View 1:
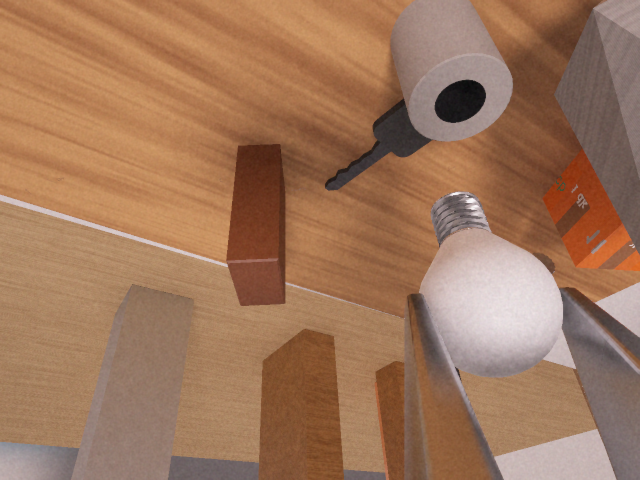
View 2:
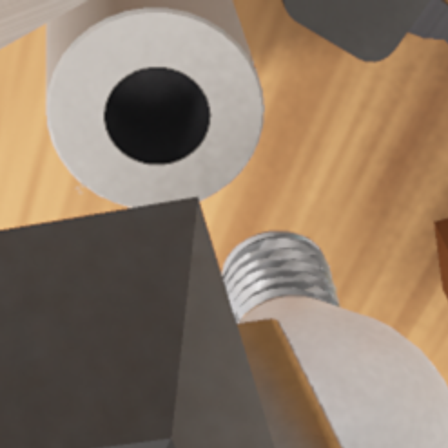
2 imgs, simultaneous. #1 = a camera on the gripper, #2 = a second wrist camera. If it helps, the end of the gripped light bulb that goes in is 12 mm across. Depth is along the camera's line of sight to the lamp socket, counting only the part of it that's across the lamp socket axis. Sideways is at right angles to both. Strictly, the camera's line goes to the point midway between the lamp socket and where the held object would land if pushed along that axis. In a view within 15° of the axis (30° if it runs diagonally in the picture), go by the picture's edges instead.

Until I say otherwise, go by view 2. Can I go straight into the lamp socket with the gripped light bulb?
Not yet. Swing the gripped light bulb's rear end 2 degrees right, pivoting on its leading end. Shift the gripped light bulb 9.2 mm left and 5.7 mm toward the camera. Then guide it straight in.

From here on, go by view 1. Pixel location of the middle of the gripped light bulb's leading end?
[454, 207]

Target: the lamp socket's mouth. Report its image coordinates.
[460, 102]

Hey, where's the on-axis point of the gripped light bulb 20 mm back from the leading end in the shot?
[476, 275]

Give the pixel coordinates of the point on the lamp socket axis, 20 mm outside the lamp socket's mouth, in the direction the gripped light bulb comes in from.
[480, 152]

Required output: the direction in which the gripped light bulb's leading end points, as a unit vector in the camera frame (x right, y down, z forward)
[-0.04, -0.76, 0.65]

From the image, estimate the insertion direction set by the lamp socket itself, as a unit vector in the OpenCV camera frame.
[-0.05, -0.79, 0.61]

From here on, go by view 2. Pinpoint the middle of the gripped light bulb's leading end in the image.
[274, 272]

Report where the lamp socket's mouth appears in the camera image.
[157, 117]

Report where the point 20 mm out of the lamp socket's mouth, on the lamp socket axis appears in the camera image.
[172, 202]

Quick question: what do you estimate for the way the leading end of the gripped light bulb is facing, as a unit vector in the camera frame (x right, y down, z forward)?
[-0.13, -0.70, 0.70]

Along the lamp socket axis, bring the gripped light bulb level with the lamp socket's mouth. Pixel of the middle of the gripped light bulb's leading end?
[237, 142]

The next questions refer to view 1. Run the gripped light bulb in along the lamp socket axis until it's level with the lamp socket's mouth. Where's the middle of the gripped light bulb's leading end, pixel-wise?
[430, 129]

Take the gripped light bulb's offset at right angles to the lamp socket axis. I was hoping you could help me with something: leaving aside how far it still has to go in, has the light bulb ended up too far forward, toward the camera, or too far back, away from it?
back

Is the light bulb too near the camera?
No

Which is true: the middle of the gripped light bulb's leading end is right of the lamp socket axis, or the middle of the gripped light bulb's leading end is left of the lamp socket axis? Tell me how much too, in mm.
9.5 mm left

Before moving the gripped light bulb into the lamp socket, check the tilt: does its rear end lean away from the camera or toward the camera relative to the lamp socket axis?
Toward

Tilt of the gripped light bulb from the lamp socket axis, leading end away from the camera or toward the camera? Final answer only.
Away
